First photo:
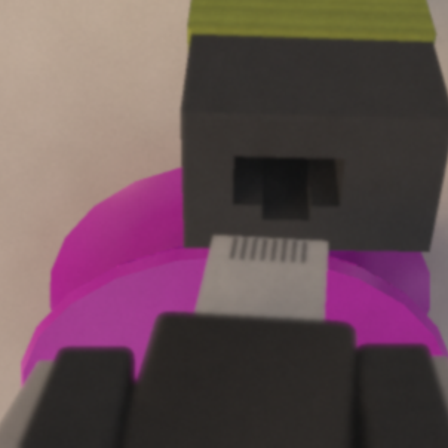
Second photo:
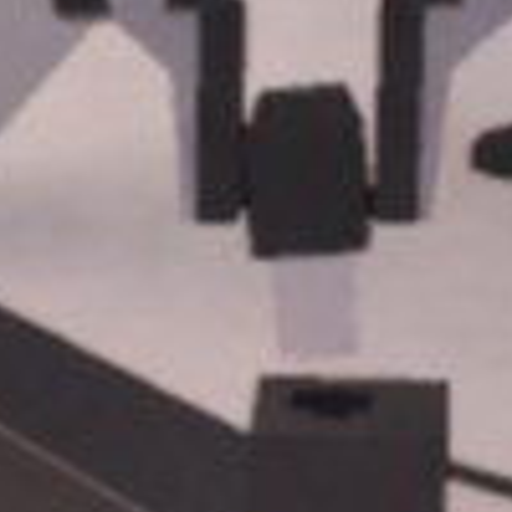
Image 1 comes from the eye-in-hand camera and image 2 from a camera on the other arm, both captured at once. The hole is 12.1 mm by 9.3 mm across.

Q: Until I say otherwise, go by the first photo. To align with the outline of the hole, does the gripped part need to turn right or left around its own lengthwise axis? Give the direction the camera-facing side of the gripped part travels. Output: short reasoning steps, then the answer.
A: Across its tip, its midline runs from [214, 260] to [326, 266]
Matched to the hole, that would run from [214, 259] to [326, 268]
So it's rolled about 2° left
Answer: right
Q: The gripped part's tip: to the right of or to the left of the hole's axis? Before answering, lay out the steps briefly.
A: Tip at [270, 263], hole at [288, 182]
Gap along the axis ≈ 9.8 mm
Pushed straight in, it lands at [270, 199]
Its miss has a component of 17.9 px left
Scale that way ≈ 9.02 px/mm
Offset = 17.9 / 9.02 = 2.0 mm
Answer: left
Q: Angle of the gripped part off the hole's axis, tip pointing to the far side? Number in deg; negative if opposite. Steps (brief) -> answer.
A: If it were straight, the gripped part would be seen about 46° from end-on
It's seen about 38° from end-on
Its back end leans 46 - 38 = 8° to the near side, so its tip points to the far side
Answer: 8
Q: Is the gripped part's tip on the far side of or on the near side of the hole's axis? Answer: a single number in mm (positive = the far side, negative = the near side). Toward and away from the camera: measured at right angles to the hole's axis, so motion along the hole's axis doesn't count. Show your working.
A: The first photo: tip at [270, 263], hole at [288, 182]
The second photo: tip at [318, 348], hole at [331, 400]
Let g be the gap along the axis, d the offset away from the first photo's camera, and s the offset to the right in the first photo
s ≈ -2.0 mm
In the first photo it looks 8.3 mm out along the axis: 0.66 g + 0.76 d + 0.01 s = 8.3
In the second photo it looks 7.5 mm out along the axis: 0.89 g - 0.45 d + 0.01 s = 7.5
Solving: g = 9.7 mm, d = 2.5 mm
Answer: 2.5
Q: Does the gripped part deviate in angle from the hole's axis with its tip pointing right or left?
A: right
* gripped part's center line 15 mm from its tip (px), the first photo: [255, 368]
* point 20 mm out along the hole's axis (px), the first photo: [291, 325]
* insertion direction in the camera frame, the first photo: [-0.04, -0.58, 0.82]
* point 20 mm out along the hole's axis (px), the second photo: [334, 276]
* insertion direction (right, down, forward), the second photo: [0.06, 0.85, 0.52]
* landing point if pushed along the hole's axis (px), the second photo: [317, 408]
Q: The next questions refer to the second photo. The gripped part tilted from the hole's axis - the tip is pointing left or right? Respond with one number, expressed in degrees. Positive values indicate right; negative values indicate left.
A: 5
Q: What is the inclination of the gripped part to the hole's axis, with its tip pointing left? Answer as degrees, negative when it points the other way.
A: -5
